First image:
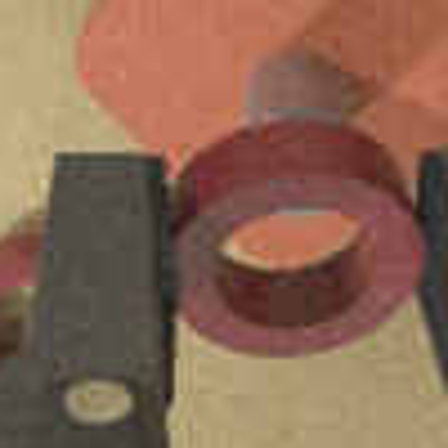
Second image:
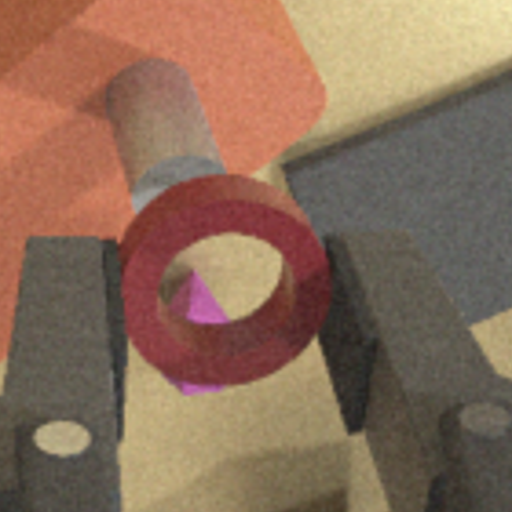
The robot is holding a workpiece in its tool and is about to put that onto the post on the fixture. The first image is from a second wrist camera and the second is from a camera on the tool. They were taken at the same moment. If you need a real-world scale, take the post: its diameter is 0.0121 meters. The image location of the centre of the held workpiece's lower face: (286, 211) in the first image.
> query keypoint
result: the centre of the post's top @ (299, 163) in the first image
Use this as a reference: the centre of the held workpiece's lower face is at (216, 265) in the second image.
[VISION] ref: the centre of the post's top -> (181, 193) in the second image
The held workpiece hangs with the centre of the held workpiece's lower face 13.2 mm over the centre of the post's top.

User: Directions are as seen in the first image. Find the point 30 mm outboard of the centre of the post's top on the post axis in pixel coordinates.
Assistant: (303, 288)
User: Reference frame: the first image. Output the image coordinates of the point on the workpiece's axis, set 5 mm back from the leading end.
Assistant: (292, 247)
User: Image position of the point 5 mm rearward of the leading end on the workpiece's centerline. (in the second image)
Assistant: (222, 284)
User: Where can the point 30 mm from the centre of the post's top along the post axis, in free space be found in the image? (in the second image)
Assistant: (240, 374)
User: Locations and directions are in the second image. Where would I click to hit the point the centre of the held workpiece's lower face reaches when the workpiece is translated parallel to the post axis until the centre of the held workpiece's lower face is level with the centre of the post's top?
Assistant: (192, 192)
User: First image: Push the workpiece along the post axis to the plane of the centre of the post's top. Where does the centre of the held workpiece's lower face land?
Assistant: (286, 162)
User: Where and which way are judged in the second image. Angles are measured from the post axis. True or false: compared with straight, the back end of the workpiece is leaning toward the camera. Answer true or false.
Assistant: true
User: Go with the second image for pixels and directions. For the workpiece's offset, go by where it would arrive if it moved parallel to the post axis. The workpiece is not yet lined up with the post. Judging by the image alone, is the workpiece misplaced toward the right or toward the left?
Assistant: Toward the right
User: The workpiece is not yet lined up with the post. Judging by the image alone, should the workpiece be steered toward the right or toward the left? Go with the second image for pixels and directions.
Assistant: Toward the left
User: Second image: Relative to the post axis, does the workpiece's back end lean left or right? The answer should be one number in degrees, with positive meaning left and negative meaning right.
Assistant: 1
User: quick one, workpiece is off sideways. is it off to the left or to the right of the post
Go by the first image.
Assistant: to the left
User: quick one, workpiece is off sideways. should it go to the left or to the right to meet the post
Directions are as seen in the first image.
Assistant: to the right
